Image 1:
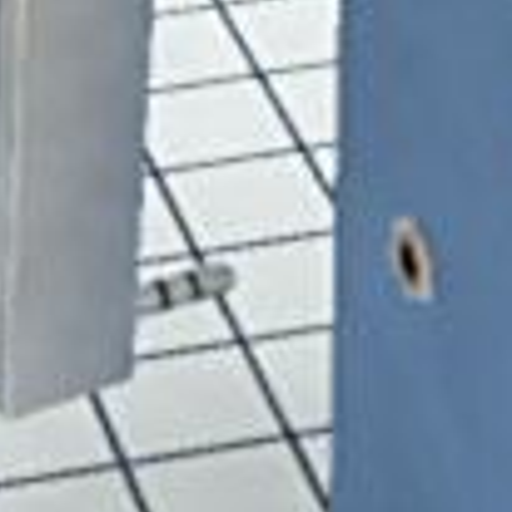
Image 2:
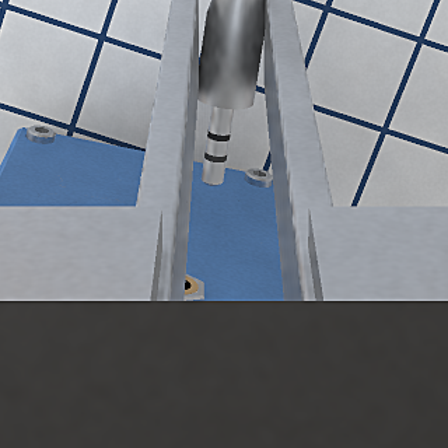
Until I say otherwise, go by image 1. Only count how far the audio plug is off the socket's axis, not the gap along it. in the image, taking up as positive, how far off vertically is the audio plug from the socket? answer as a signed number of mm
+2.9 mm

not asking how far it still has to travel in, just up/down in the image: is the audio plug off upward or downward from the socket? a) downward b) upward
b

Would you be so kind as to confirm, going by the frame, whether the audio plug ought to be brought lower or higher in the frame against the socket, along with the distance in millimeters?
Lower, 2.9 mm

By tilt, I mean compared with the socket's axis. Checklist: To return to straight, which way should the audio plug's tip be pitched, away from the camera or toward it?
The tip should be pitched 3.5° toward the camera.

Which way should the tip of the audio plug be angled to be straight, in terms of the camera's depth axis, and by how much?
Toward the camera, 3.5°
